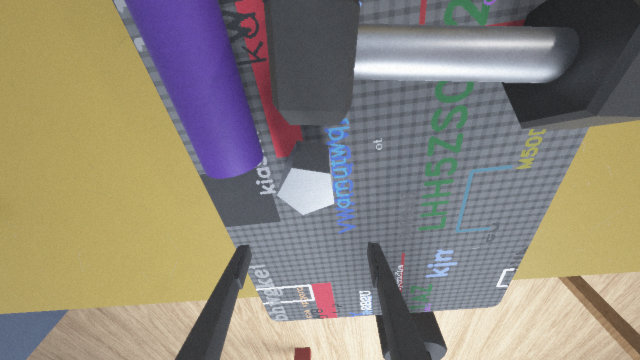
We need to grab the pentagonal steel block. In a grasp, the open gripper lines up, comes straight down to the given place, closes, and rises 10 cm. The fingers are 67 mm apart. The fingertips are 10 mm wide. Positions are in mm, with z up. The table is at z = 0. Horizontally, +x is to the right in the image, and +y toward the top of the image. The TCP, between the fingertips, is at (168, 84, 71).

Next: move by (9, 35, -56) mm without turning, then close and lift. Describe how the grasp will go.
A finger catches its edge, and pushes it aside.

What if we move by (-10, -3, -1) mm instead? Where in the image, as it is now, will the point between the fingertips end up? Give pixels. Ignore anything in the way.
(292, 251)

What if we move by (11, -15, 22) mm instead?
(329, 299)

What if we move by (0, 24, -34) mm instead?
(310, 180)

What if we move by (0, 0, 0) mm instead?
(308, 248)
